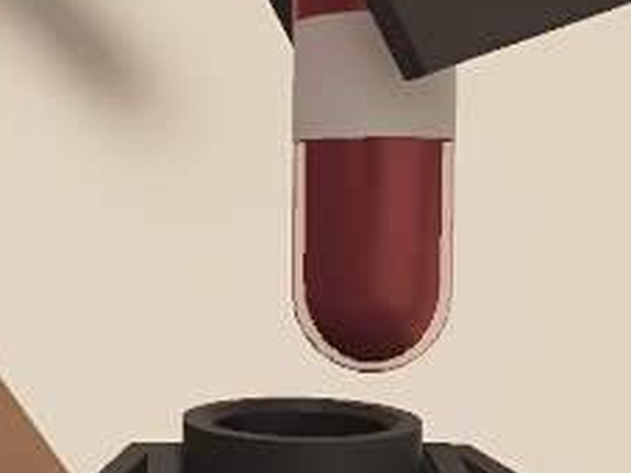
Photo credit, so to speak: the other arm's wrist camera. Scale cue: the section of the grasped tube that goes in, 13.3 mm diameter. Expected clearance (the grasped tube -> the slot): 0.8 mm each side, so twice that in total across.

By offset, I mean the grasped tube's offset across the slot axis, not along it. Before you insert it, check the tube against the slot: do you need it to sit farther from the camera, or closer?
Closer

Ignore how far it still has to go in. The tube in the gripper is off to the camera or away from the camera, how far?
Away from the camera, 2.4 mm.

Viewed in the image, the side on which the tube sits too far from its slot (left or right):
Right

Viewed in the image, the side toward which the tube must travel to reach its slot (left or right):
Left
